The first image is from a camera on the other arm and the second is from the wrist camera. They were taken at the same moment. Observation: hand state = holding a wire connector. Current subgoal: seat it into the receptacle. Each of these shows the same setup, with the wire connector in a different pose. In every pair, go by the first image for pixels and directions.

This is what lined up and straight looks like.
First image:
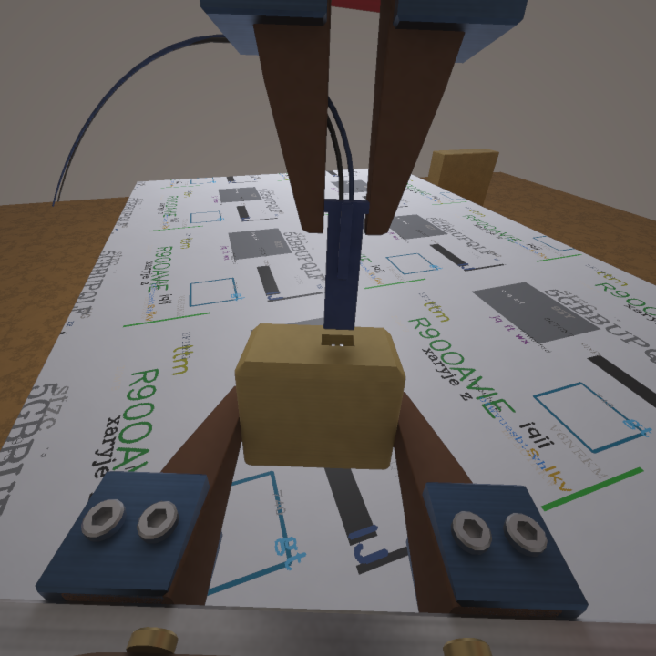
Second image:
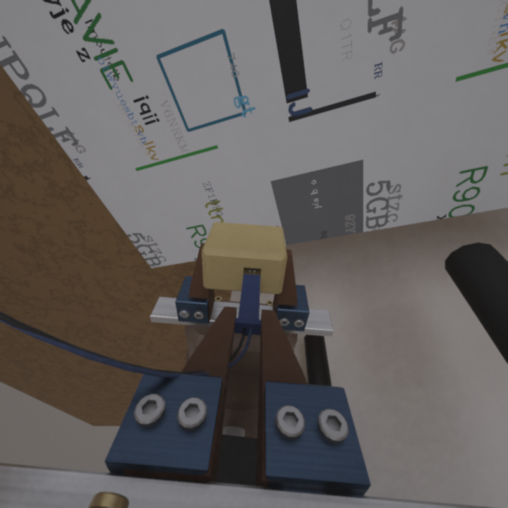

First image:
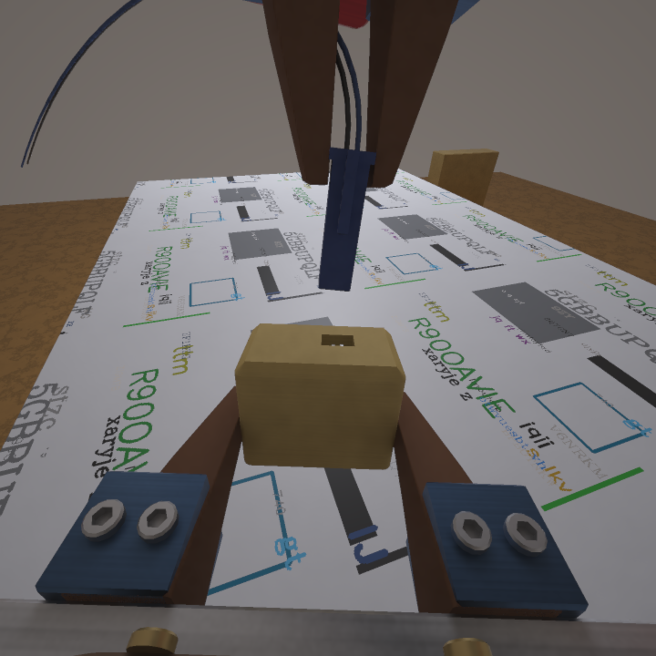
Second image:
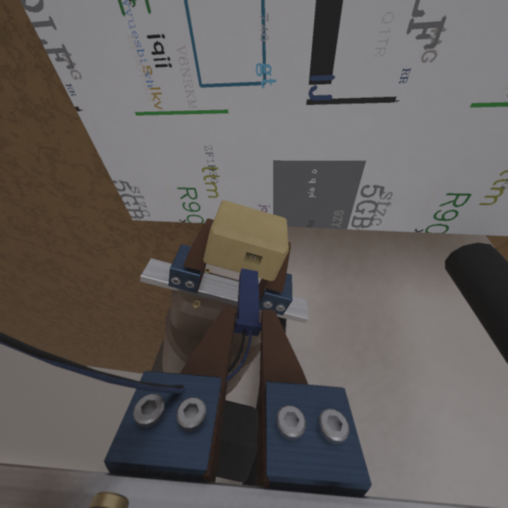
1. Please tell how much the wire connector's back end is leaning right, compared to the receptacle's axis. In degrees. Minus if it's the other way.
4

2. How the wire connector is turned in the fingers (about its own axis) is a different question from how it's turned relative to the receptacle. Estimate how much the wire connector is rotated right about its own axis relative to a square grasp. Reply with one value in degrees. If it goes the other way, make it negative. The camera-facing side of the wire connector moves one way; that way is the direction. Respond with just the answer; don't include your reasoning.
-11

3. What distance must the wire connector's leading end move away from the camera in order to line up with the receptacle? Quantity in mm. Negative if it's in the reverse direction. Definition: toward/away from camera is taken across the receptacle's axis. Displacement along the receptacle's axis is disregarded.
-2

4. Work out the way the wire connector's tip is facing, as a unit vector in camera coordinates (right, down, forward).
[-0.11, 0.88, 0.46]

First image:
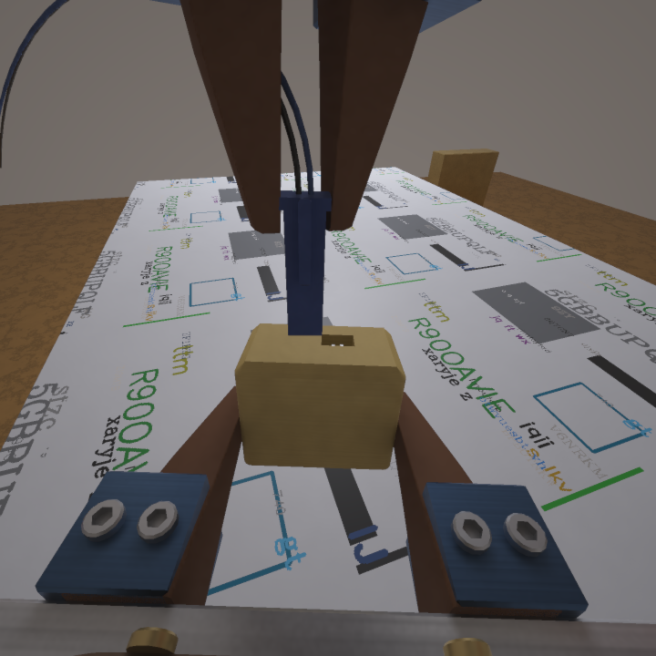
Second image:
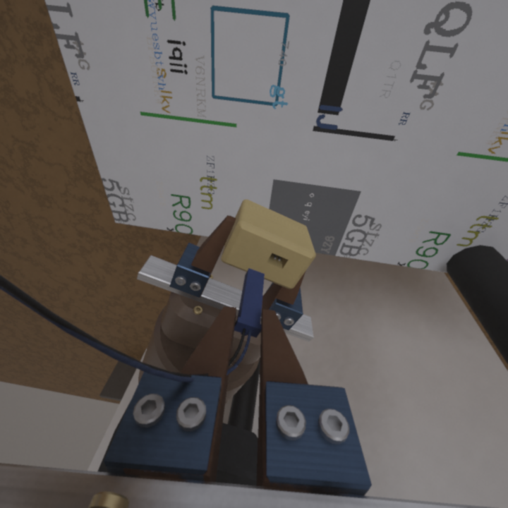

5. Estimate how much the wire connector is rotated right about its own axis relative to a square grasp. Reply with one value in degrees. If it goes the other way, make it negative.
-18

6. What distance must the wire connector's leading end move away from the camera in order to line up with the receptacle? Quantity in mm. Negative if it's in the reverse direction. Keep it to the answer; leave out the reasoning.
7

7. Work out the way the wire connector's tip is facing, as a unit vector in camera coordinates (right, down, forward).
[-0.03, 0.83, 0.56]
